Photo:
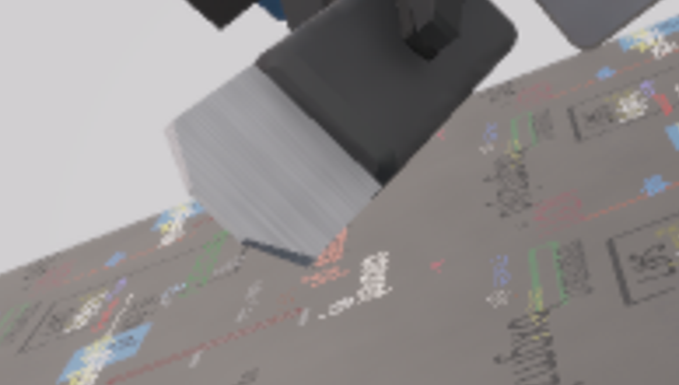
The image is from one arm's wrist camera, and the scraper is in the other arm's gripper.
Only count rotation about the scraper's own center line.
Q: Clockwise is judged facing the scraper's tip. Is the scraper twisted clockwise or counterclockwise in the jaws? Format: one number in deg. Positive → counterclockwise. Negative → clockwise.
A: 8.5
